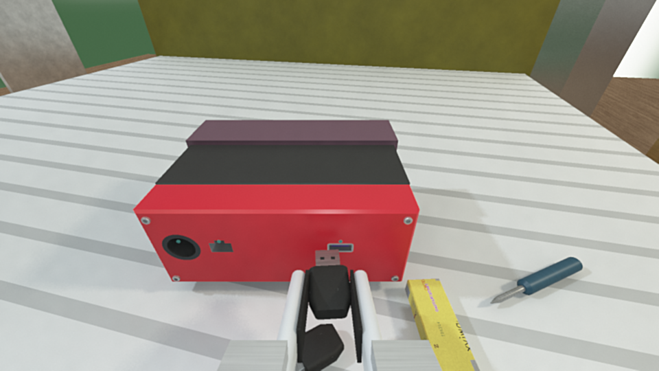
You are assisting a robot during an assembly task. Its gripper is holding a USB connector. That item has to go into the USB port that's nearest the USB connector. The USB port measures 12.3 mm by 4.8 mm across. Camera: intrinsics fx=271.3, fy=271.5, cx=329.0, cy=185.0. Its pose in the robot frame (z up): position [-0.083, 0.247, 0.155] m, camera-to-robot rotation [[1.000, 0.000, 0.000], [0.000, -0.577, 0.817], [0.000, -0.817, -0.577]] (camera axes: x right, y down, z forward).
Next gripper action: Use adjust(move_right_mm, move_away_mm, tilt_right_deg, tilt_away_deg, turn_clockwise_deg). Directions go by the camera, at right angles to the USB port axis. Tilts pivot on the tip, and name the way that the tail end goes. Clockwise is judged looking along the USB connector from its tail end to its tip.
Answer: adjust(7.1, 4.4, -3, 2, 0)
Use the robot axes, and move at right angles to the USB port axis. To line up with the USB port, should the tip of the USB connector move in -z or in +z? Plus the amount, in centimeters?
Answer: -z, 0.43 cm
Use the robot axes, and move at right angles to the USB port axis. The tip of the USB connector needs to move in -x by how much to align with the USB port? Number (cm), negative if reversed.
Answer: -0.72
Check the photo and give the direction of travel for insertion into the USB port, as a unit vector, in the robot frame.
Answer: [0.00, 1.00, 0.00]
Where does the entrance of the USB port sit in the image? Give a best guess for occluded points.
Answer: (340, 247)
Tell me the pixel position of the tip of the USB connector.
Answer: (327, 252)
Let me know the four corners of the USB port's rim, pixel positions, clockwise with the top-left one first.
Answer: (329, 244), (351, 244), (351, 250), (329, 250)
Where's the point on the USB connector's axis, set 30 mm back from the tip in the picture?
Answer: (330, 305)
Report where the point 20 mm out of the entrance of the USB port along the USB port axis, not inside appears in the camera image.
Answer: (341, 279)
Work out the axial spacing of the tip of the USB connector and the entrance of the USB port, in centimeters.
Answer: 0.71 cm
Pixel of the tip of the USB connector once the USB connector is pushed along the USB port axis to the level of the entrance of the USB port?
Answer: (327, 242)
